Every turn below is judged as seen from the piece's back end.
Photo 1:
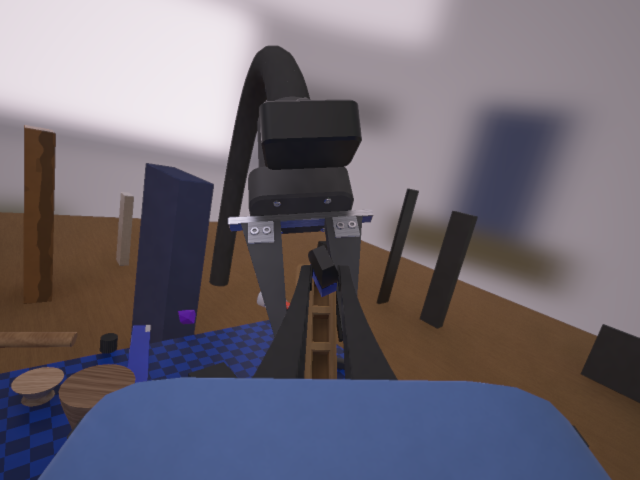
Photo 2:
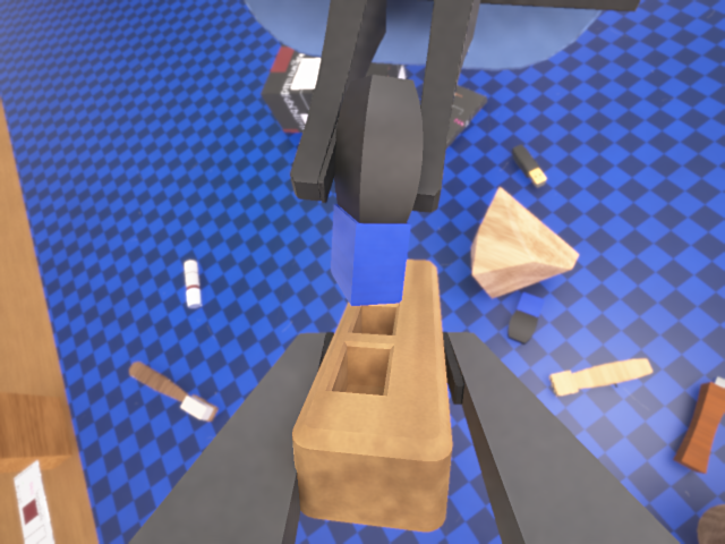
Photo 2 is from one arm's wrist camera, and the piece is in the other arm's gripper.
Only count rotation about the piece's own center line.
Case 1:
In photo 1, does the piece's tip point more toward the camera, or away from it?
away
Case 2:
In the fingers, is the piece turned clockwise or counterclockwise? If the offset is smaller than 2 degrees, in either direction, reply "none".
counterclockwise
